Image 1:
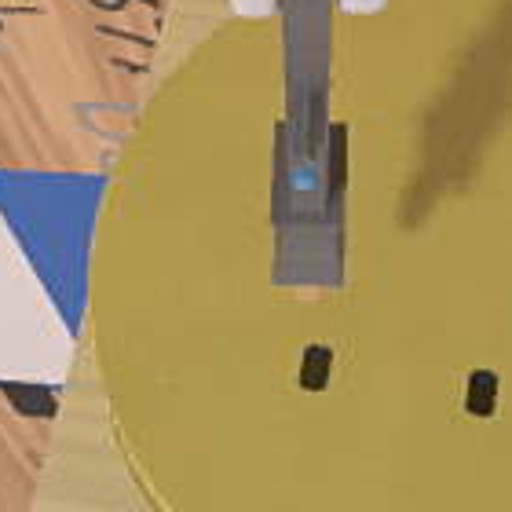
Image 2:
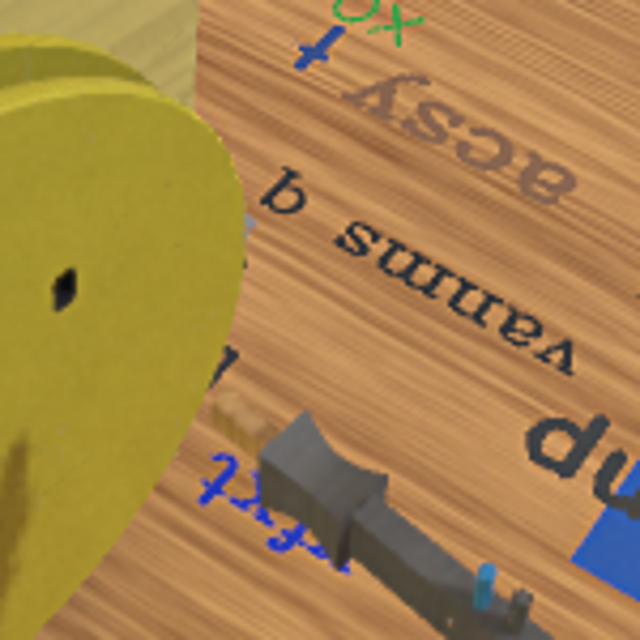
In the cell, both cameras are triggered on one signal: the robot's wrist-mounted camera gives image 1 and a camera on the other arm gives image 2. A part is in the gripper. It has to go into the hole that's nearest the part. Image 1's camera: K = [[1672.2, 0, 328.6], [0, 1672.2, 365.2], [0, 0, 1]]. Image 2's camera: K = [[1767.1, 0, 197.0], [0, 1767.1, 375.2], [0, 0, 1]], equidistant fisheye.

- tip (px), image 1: (310, 280)
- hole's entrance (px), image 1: (315, 367)
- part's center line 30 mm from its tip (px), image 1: (308, 95)
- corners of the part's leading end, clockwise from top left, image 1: (297, 258), (324, 258), (323, 304), (295, 303)
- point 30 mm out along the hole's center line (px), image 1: (314, 223)
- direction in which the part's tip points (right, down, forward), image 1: [-0.01, 0.47, 0.88]
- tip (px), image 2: (220, 406)
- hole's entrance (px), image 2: (64, 290)
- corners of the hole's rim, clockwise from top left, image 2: (52, 280), (74, 265), (75, 299), (54, 314)
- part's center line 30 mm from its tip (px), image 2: (451, 600)
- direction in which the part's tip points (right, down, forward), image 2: [-0.71, -0.59, 0.39]
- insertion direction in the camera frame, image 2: [-0.71, -0.58, 0.40]
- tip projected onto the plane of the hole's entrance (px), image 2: (64, 277)
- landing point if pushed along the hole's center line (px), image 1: (311, 383)
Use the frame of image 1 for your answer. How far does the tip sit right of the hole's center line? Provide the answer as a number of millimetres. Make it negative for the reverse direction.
-0.4
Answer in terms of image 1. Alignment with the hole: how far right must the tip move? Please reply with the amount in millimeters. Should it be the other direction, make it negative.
0.4
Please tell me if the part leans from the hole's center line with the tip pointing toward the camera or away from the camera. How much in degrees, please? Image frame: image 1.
toward, 1 degree
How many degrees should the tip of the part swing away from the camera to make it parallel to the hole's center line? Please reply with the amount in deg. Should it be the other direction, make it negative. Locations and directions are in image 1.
1
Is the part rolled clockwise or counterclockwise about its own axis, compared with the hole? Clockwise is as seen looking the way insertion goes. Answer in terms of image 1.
counterclockwise
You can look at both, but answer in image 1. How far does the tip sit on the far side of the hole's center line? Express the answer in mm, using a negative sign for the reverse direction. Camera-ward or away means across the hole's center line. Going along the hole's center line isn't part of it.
-2.0
